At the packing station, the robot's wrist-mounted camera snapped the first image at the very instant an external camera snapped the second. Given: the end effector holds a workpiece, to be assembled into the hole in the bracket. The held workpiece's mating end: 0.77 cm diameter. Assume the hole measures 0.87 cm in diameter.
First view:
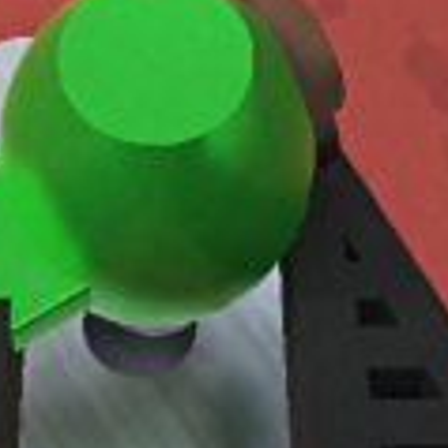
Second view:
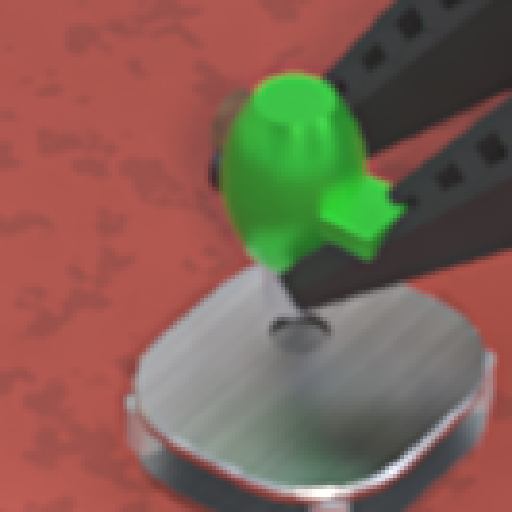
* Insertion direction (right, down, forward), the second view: [-0.06, 0.77, 0.64]
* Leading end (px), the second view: (291, 300)

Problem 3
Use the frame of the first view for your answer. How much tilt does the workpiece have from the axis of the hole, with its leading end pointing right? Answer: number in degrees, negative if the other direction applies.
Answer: 1
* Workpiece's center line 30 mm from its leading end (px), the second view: (294, 133)
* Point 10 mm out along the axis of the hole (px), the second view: (300, 277)
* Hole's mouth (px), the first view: (139, 324)
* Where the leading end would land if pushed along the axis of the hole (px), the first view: (153, 312)

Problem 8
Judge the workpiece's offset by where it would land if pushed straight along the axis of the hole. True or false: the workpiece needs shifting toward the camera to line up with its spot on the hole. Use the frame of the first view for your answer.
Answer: True

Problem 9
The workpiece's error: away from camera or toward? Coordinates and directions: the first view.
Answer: Away from the camera.
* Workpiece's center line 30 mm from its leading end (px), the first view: (155, 104)
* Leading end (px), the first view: (155, 288)
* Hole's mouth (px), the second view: (300, 332)

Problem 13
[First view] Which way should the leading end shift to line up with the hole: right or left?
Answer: Left
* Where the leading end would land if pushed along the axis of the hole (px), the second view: (291, 329)
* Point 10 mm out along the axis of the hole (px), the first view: (142, 277)
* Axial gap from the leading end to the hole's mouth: 5 mm
